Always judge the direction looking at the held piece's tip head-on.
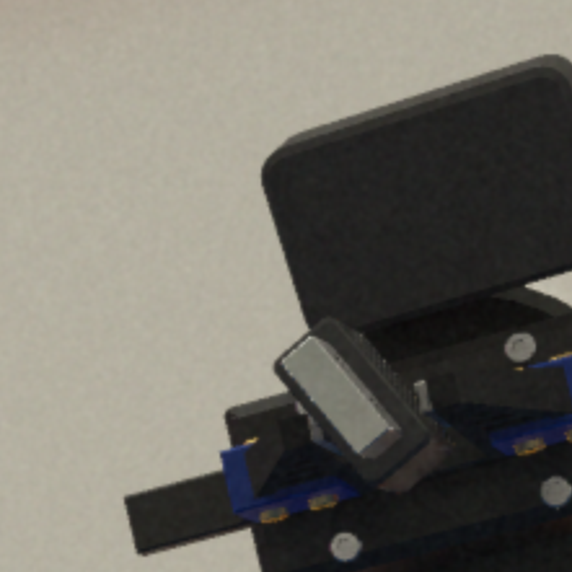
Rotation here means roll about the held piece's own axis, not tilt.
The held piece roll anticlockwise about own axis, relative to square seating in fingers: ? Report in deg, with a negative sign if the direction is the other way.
26
